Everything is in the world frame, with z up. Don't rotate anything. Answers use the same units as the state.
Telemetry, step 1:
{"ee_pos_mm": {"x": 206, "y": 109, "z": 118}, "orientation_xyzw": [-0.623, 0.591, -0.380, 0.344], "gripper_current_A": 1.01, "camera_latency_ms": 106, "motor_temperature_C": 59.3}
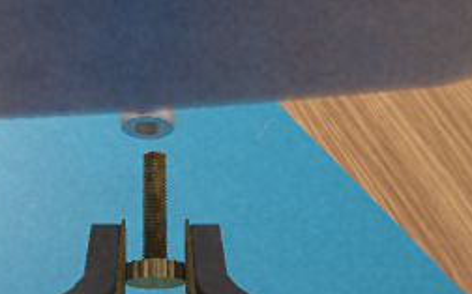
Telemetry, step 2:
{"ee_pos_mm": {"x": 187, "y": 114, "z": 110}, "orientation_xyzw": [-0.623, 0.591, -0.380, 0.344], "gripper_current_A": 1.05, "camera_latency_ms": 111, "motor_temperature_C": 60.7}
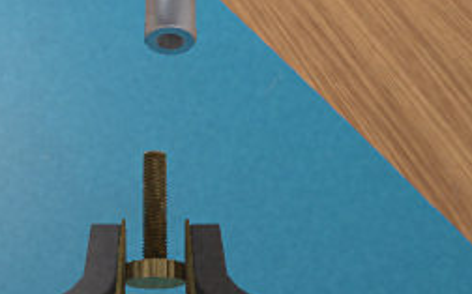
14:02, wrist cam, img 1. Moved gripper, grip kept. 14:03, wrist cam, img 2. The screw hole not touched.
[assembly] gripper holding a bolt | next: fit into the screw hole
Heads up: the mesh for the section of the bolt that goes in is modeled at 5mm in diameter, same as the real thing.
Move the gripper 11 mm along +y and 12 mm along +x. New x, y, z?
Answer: {"x": 199, "y": 125, "z": 110}
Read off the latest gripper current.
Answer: 1.05 A
